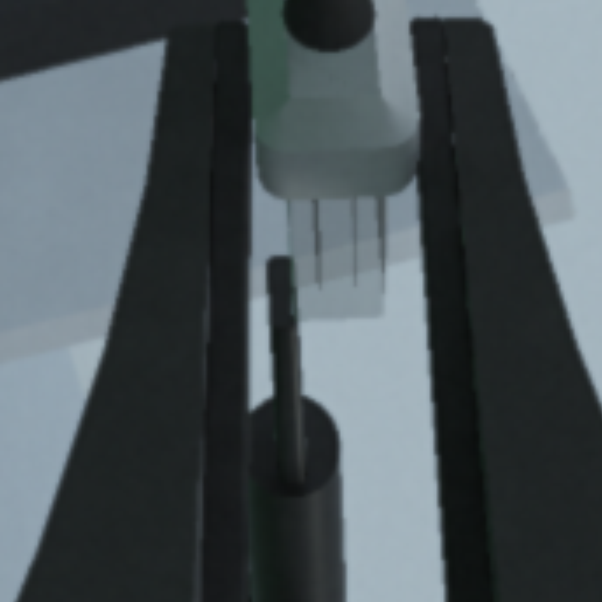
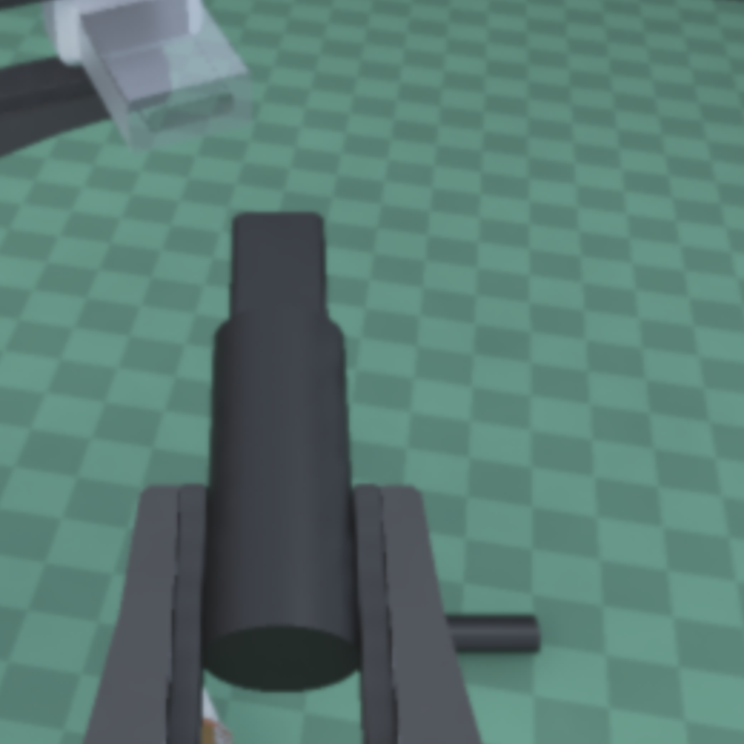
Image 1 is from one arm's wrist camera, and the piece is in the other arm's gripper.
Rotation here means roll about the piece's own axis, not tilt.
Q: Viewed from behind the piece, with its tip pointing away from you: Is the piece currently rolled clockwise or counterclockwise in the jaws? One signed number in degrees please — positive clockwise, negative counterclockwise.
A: 0

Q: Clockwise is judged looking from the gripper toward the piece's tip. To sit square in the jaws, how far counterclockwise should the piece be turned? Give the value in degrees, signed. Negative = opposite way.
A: 0
